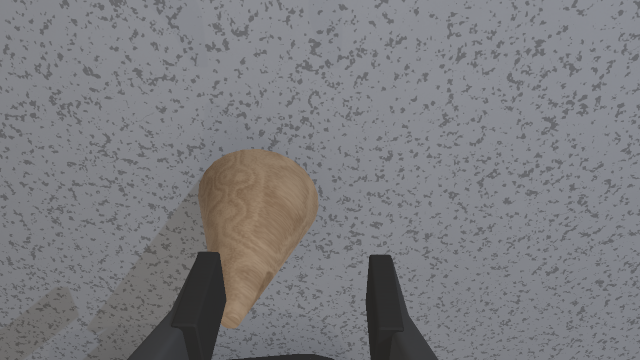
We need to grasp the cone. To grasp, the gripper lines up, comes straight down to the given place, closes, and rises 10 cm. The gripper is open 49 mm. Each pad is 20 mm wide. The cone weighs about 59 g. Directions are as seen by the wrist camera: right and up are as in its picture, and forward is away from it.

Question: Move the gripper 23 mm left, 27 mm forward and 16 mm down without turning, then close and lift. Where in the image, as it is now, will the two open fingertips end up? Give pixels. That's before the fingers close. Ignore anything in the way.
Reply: [180, 302] and [301, 304]

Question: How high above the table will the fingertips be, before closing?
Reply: 70 mm

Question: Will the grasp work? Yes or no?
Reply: Yes
